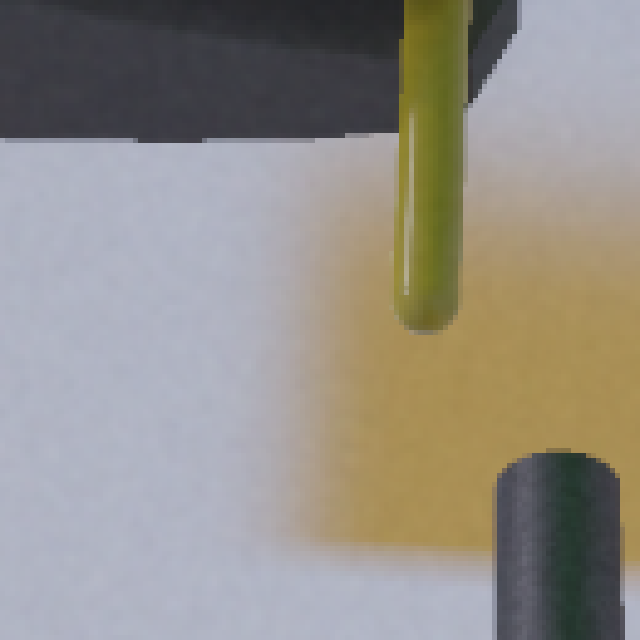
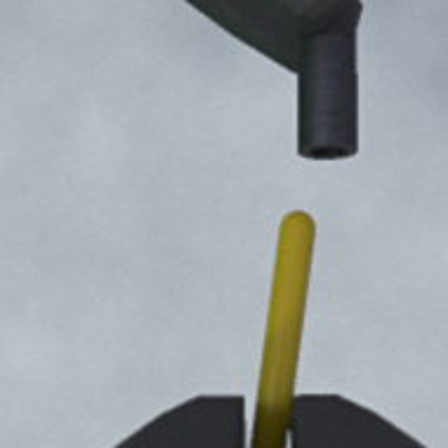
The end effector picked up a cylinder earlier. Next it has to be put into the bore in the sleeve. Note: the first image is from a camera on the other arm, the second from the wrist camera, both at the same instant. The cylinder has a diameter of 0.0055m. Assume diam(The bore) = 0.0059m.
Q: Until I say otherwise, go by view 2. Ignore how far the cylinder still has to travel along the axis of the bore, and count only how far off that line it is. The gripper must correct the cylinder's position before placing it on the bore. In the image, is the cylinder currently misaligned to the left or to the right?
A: To the left

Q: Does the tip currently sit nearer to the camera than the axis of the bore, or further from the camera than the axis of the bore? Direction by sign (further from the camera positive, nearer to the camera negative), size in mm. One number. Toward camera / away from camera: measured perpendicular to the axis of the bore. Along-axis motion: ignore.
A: -10.5

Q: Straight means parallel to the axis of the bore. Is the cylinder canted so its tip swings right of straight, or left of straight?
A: Right

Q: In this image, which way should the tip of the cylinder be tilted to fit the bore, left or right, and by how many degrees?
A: Left, 8 degrees
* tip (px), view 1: [424, 329]
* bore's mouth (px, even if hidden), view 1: [558, 486]
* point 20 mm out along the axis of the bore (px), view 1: [555, 282]
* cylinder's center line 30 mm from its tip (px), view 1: [436, 15]
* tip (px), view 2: [300, 211]
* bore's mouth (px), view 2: [327, 152]
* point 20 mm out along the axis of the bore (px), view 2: [328, 278]
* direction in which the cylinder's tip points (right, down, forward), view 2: [0.13, -0.99, 0.00]
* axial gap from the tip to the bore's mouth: 11.5 mm
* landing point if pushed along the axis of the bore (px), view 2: [299, 132]
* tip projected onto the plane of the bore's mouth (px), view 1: [420, 452]

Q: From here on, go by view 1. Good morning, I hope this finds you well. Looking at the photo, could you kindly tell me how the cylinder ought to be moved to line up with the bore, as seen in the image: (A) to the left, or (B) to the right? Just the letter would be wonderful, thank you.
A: B
